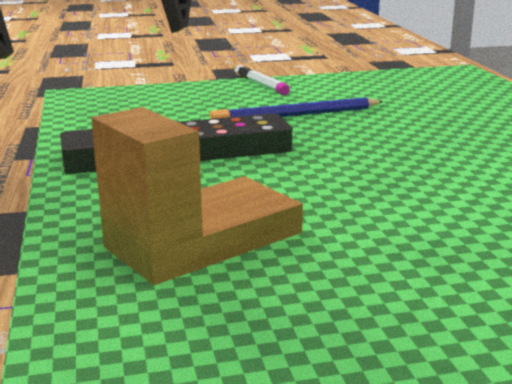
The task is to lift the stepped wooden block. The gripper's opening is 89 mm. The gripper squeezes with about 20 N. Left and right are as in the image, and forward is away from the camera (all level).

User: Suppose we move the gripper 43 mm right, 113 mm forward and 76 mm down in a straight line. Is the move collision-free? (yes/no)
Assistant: yes
